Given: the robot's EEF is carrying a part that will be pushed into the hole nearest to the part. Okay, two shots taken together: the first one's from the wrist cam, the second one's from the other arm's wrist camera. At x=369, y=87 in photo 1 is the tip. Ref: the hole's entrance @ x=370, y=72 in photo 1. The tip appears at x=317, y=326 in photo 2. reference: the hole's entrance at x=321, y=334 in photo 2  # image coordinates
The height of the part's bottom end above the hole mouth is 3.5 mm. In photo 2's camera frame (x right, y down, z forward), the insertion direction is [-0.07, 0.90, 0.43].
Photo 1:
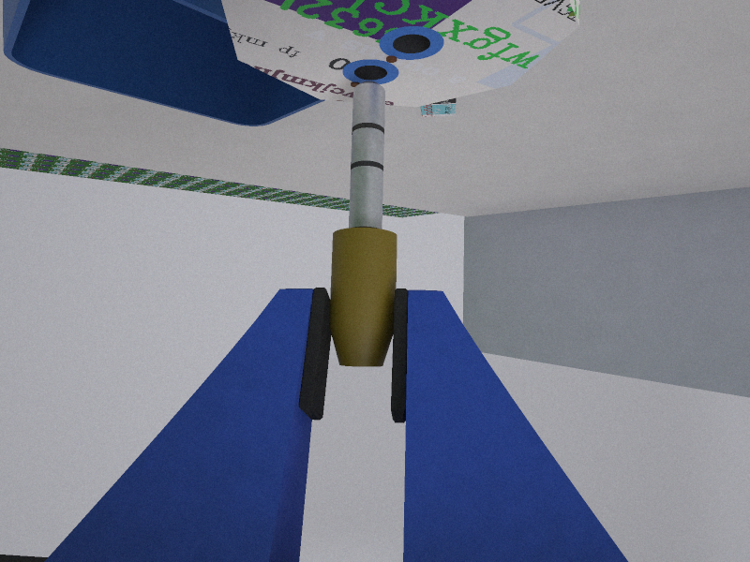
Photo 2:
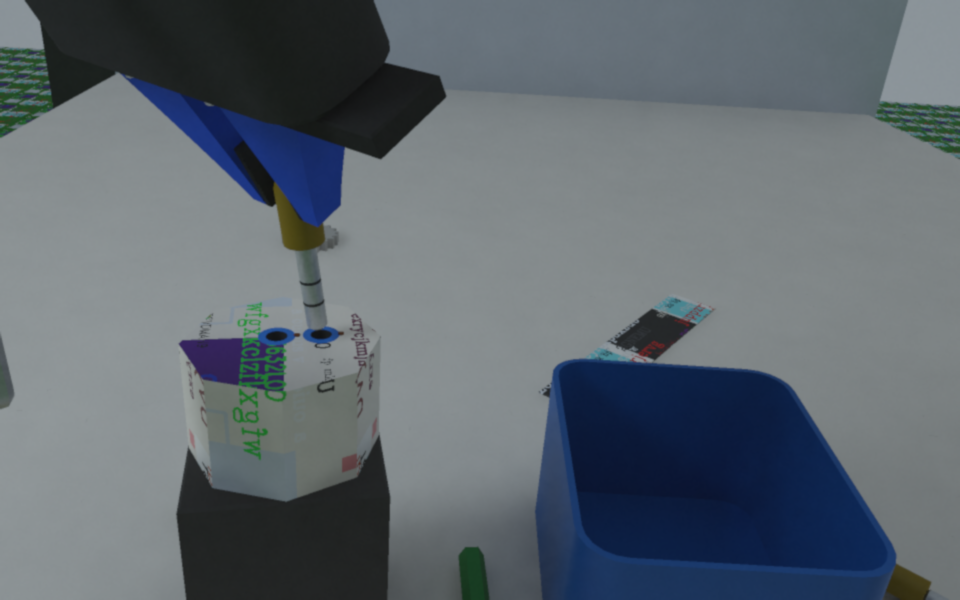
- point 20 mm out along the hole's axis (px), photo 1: x=369, y=172
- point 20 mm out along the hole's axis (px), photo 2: x=320, y=276
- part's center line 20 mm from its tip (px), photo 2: x=308, y=270
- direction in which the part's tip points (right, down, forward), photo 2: [0.02, 0.84, 0.54]
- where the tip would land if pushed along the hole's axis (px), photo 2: x=317, y=336
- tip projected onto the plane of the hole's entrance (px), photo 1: x=369, y=69

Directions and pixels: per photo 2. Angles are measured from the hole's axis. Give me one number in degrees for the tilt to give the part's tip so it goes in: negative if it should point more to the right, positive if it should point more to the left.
+6°

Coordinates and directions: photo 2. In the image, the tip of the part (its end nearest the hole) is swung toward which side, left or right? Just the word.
right

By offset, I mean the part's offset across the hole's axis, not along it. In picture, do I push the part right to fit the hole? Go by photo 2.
Yes

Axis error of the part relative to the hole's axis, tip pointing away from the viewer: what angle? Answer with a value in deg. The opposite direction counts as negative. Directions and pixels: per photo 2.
6

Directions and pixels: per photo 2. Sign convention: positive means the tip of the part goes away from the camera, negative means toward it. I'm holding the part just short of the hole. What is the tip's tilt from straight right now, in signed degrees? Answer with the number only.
6

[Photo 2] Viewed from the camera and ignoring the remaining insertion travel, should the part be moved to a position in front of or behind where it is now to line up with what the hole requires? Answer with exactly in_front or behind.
behind

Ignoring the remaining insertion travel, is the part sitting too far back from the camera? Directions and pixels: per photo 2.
No.
